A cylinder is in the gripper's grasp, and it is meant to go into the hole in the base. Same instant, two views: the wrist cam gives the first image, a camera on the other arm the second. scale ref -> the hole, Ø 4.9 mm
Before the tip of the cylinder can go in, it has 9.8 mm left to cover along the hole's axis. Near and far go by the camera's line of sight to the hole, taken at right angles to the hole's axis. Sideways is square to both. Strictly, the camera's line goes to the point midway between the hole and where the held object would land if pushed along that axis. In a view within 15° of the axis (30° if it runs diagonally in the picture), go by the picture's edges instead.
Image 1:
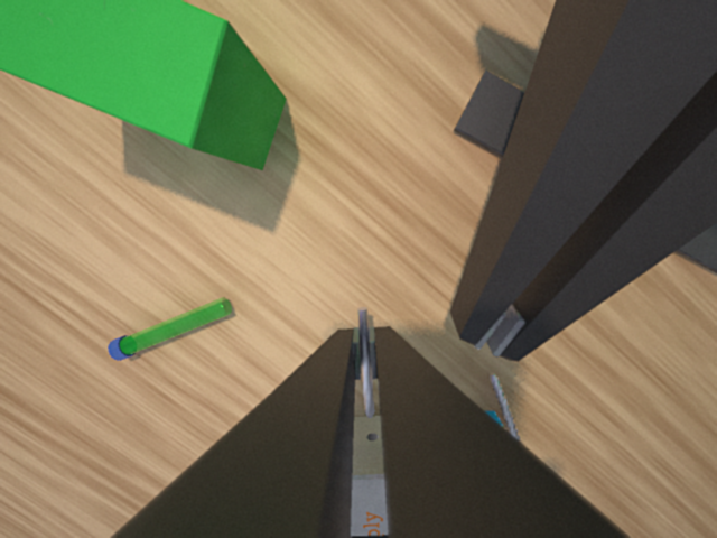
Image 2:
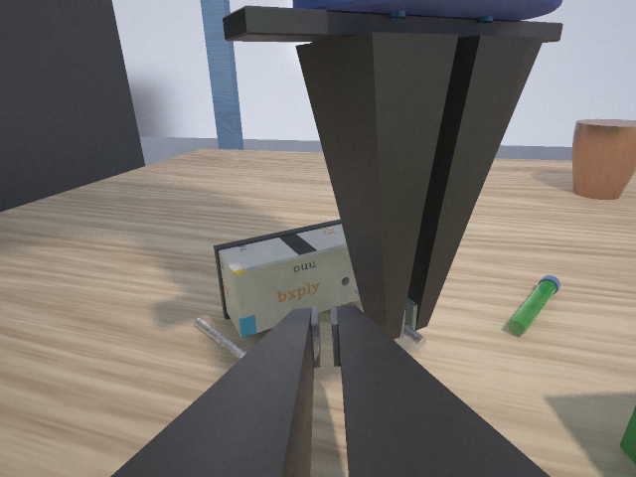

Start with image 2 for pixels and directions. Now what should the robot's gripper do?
It's lined up and straight, so slide it straight in.

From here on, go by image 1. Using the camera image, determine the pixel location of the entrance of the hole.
[372, 436]

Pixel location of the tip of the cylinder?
[370, 416]

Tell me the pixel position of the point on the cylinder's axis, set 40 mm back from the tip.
[363, 326]

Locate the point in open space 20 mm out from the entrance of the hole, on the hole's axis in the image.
[369, 394]

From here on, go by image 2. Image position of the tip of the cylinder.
[356, 289]

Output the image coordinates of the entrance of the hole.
[345, 281]

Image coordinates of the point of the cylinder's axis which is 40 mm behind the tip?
[409, 332]

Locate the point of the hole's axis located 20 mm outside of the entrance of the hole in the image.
[367, 299]

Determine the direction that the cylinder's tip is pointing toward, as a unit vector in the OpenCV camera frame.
[-0.47, -0.34, 0.82]

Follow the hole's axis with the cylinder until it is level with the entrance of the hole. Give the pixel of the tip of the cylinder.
[346, 280]

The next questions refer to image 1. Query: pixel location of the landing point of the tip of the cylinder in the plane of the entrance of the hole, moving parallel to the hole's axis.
[371, 437]

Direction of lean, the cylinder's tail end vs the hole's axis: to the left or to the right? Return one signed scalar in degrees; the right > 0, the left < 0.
-0.2
